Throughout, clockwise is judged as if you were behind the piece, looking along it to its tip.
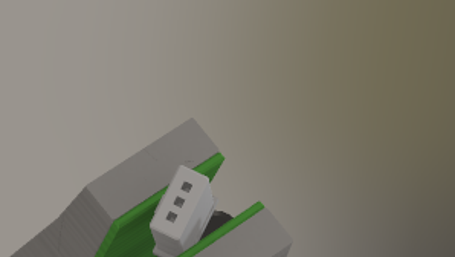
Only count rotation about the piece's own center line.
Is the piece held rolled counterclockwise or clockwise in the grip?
clockwise

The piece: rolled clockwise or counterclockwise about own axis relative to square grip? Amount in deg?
clockwise, 25 degrees
